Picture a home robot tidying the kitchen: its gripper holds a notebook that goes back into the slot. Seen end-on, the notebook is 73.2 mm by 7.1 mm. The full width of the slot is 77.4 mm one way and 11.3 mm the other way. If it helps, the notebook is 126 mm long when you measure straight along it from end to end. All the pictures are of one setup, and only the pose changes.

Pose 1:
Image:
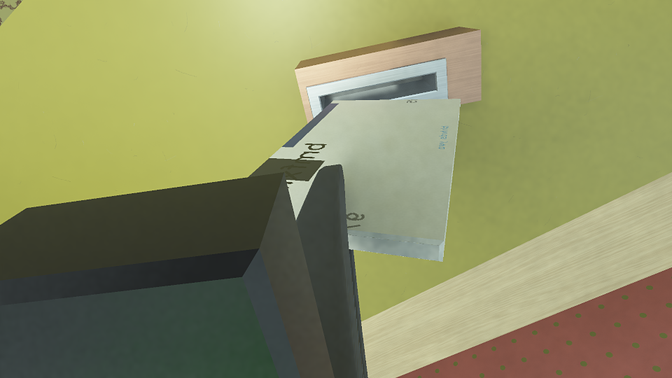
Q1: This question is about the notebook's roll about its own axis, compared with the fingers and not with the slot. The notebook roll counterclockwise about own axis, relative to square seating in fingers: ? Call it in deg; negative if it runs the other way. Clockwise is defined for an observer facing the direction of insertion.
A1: -3
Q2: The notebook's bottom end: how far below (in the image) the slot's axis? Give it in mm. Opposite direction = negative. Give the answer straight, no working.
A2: -0.7
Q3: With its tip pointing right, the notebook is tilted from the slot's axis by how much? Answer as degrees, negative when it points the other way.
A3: 19

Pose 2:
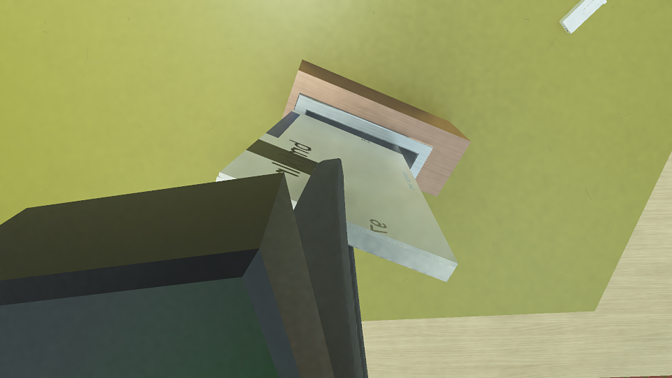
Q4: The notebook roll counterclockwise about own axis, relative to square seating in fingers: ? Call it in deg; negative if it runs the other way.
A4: -30
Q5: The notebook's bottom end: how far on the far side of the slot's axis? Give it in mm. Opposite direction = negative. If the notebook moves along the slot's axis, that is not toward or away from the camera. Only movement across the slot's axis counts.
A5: -6.3
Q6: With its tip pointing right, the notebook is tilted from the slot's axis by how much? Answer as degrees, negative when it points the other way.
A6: 3

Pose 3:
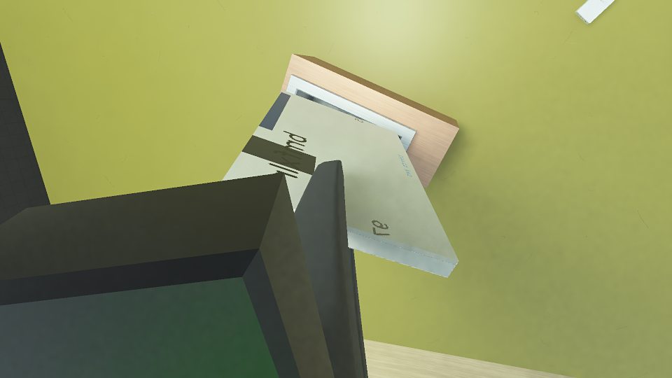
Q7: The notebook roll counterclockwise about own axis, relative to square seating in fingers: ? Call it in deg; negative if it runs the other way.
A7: -29
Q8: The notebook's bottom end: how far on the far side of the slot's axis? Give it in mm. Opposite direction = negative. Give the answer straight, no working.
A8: -4.5
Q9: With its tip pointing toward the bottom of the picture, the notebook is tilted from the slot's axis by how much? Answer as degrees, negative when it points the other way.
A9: -15

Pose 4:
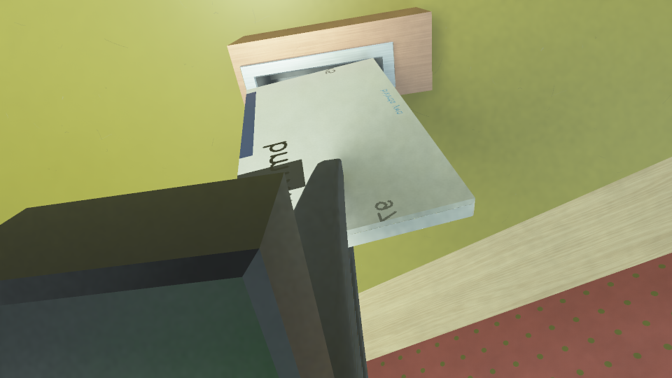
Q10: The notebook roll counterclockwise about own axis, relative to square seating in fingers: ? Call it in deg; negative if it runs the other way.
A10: 4
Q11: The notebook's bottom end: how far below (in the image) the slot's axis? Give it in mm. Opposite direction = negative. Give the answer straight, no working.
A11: -2.6
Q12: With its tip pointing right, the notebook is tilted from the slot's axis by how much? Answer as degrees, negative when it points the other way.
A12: -9

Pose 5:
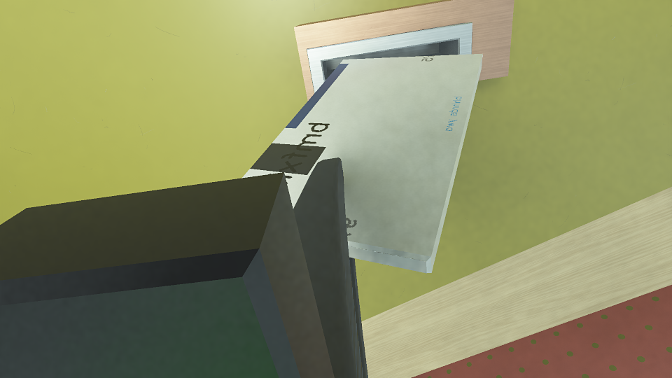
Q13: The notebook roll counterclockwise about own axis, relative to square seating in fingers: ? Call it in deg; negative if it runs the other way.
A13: -3
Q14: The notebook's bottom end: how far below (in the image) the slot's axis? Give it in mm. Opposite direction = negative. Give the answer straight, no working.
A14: -1.2
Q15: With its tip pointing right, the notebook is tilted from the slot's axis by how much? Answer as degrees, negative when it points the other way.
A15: 22

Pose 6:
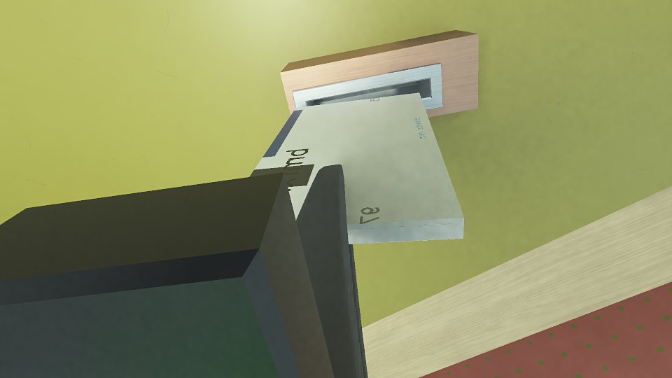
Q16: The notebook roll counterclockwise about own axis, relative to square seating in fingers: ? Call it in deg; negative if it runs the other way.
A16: 0
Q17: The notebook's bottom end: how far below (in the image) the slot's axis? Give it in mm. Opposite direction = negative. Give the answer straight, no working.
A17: 0.4
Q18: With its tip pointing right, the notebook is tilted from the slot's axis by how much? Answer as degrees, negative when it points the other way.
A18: 6

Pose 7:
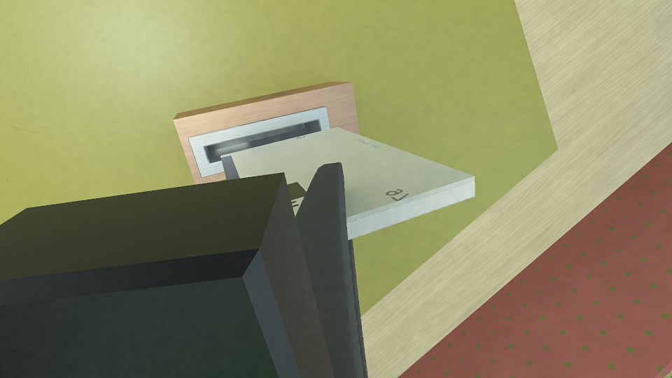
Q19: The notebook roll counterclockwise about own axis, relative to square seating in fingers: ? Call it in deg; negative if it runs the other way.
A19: -1
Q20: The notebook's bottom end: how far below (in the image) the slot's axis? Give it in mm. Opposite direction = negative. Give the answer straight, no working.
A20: -0.7
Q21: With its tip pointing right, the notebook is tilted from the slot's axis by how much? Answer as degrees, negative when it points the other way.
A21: 0

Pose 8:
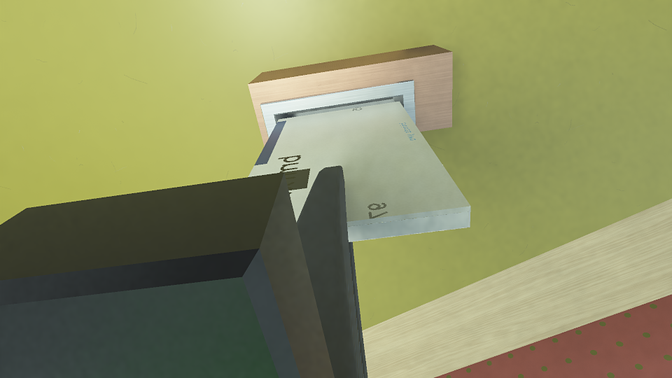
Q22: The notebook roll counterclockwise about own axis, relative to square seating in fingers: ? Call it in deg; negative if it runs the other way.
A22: 0
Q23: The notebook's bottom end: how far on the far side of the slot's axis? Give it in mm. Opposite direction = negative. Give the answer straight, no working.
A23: 0.0
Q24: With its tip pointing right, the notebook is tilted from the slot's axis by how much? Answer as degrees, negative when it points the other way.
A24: 0
